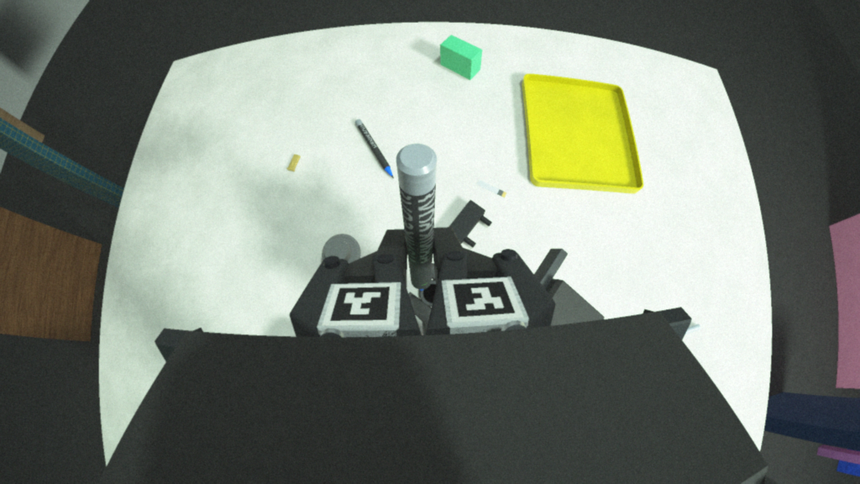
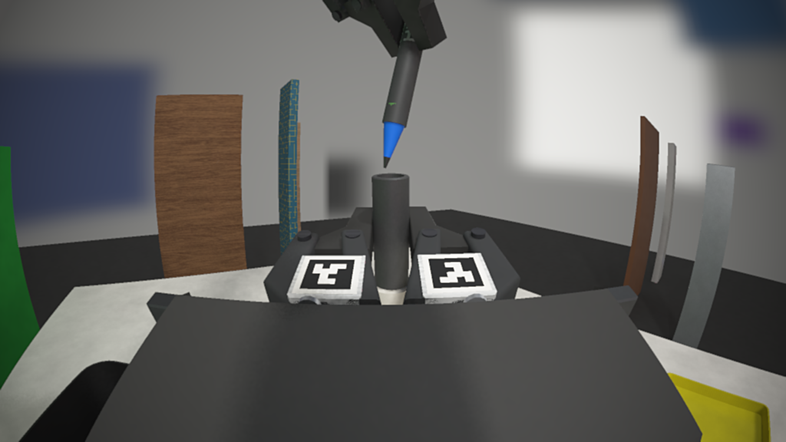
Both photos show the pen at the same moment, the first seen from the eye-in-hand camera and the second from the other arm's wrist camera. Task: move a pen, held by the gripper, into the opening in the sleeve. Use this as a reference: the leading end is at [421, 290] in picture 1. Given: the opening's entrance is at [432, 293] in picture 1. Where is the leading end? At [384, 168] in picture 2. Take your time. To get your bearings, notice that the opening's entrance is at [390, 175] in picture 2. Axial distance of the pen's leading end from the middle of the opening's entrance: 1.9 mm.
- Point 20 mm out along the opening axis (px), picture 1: [434, 293]
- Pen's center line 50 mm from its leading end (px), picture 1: [419, 248]
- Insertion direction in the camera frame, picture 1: [-0.01, 0.14, 0.99]
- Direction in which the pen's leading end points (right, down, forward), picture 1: [0.00, 0.42, 0.91]
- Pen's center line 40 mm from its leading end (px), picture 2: [407, 63]
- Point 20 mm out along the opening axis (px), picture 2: [389, 116]
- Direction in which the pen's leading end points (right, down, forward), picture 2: [-0.21, 0.97, 0.11]
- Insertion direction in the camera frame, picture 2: [0.01, 0.96, 0.29]
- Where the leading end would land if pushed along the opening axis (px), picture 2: [384, 173]
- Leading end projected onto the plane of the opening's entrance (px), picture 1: [421, 290]
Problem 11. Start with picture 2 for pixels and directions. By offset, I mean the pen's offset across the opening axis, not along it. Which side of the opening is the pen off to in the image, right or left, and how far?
Left, 2 mm
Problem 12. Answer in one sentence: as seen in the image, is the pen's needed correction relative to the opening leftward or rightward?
Its needed correction is rightward.
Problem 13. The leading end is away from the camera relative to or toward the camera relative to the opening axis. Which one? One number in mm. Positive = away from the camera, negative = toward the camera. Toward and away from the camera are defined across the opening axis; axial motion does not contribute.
+5
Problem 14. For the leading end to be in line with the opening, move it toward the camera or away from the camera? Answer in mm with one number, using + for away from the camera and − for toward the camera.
-5
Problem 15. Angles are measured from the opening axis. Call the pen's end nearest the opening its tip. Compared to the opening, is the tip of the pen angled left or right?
Left.
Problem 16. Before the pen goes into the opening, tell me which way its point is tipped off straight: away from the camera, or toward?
Toward
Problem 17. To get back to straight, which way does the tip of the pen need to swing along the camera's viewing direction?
Away from the camera
